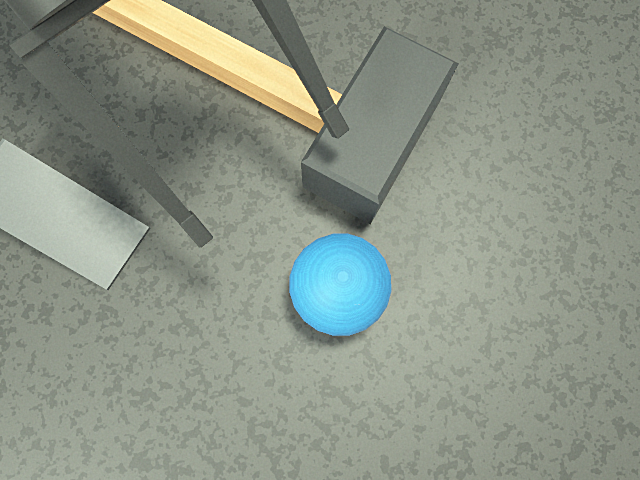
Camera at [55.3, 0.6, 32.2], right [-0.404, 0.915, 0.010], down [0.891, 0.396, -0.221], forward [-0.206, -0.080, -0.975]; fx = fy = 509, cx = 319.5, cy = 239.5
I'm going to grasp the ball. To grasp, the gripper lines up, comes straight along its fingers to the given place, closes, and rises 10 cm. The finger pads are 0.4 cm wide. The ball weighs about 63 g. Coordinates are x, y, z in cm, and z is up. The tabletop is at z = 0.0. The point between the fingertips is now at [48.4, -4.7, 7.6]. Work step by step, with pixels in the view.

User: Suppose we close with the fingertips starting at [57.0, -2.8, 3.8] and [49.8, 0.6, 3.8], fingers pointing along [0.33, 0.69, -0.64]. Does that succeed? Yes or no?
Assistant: Open fingertips: [243, 359] and [354, 265]
Their height above the table: 3.8 cm
Way in: a finger hits the ball at [338, 240].
Answer: No
